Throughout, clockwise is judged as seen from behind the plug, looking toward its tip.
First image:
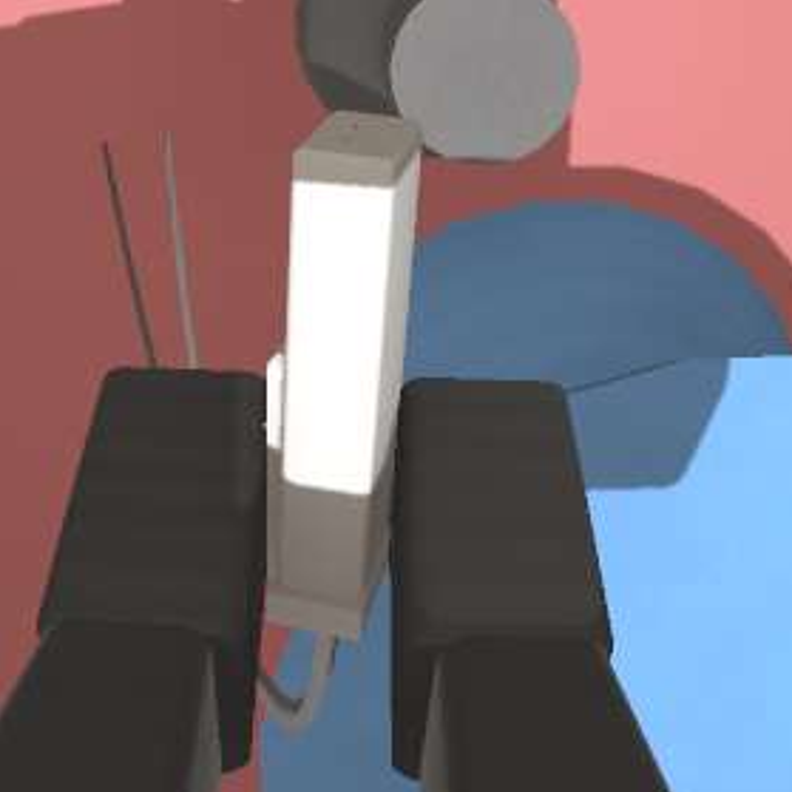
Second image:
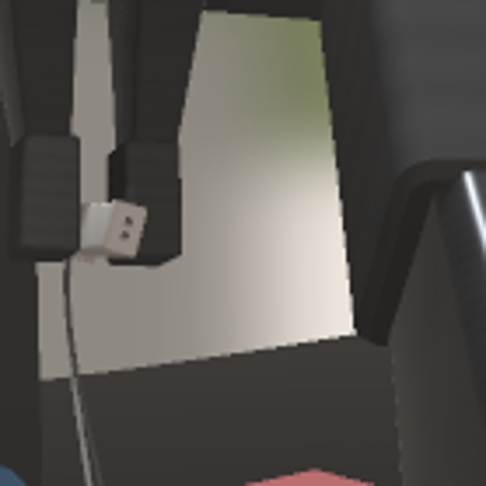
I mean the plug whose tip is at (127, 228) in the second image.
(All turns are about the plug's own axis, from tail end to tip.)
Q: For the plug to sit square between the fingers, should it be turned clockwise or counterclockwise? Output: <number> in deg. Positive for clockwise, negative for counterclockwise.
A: 13.2
